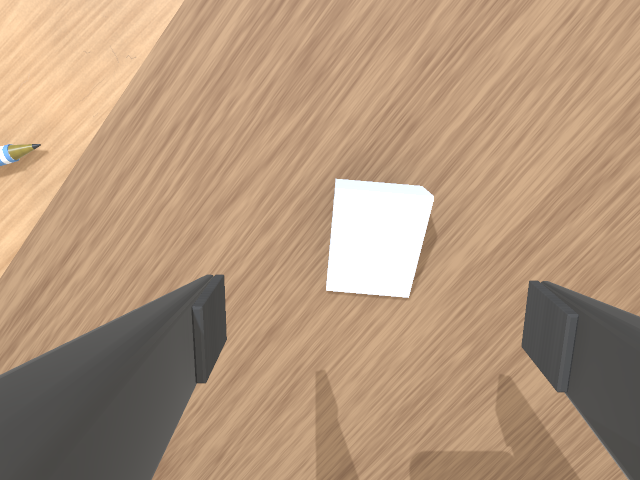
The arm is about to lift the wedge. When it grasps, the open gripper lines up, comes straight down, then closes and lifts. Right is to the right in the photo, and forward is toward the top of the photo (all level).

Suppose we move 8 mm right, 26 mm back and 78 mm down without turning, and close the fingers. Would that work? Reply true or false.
false

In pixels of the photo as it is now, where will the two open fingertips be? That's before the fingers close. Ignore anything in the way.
(290, 295) and (468, 299)
